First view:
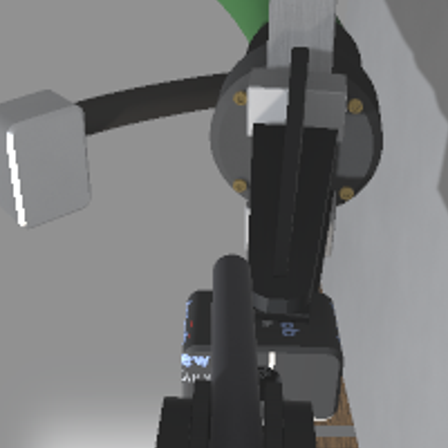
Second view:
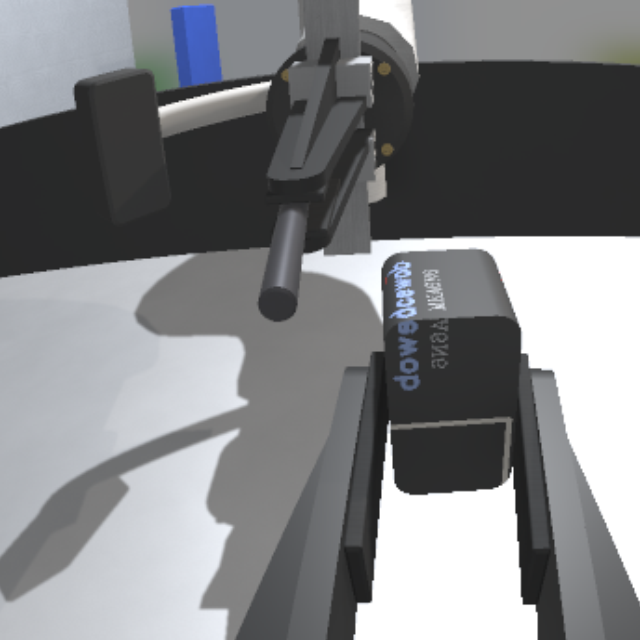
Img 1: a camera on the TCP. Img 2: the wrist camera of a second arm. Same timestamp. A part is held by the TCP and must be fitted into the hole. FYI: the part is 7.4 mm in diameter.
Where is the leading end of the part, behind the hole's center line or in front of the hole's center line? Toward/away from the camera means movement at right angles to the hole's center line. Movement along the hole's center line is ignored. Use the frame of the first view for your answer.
In front

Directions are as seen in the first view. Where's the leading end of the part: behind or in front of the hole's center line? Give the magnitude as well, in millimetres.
In front, 29.1 mm

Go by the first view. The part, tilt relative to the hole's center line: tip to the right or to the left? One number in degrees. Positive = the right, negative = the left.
-1

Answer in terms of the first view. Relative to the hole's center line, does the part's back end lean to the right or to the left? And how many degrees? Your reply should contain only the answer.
Right, 1 degree

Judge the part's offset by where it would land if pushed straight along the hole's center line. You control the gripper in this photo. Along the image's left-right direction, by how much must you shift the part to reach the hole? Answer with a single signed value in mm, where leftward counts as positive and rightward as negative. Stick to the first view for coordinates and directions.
-5.5 mm

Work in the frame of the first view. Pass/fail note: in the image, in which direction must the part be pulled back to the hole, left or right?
Right

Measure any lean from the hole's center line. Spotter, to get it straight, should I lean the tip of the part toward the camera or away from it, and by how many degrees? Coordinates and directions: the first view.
Toward the camera, 3°

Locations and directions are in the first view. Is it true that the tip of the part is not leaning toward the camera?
Yes
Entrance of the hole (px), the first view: (260, 383)
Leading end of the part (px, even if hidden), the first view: (231, 270)
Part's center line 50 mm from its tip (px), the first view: (236, 424)
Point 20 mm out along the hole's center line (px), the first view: (262, 444)
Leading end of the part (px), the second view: (277, 306)
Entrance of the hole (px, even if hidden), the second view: (435, 331)
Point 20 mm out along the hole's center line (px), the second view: (427, 283)
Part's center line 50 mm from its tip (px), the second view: (293, 213)
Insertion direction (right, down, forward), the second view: [0.11, 0.62, -0.78]
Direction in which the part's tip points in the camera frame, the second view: [0.15, 0.60, -0.79]
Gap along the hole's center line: 1.7 mm
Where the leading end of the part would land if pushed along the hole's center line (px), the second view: (276, 310)
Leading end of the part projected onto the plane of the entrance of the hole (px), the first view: (231, 266)
